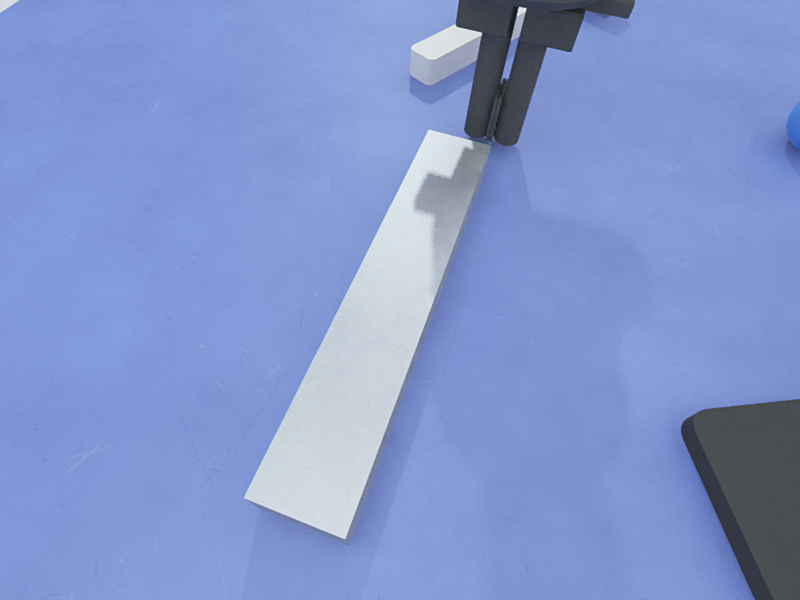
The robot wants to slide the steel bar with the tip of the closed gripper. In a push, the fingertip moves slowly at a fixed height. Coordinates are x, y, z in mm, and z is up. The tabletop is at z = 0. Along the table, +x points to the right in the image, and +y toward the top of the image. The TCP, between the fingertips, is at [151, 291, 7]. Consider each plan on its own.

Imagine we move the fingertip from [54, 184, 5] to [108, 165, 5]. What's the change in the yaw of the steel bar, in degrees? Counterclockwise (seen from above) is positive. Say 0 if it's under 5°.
19

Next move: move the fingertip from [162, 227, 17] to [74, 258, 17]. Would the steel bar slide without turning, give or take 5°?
No.

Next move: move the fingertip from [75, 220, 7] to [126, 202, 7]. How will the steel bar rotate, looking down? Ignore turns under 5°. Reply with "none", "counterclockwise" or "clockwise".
clockwise

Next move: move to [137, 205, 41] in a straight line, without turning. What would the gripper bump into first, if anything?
The steel bar

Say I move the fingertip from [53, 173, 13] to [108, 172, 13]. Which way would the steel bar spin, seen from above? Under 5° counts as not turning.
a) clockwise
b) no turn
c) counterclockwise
c

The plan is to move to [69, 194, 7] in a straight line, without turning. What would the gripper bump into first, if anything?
The steel bar

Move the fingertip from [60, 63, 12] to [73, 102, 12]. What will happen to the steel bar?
It slides along with almost no turn.

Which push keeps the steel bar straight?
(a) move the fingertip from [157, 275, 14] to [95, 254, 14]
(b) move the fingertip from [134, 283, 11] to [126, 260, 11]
(b)
